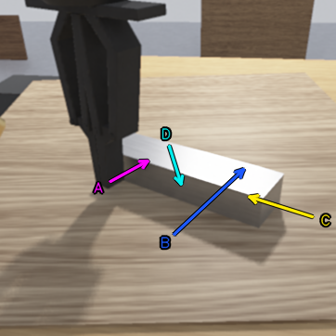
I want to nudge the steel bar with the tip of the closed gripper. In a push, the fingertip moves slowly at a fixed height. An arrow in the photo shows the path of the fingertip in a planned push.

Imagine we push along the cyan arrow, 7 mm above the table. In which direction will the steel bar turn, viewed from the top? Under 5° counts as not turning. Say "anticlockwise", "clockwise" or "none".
anticlockwise
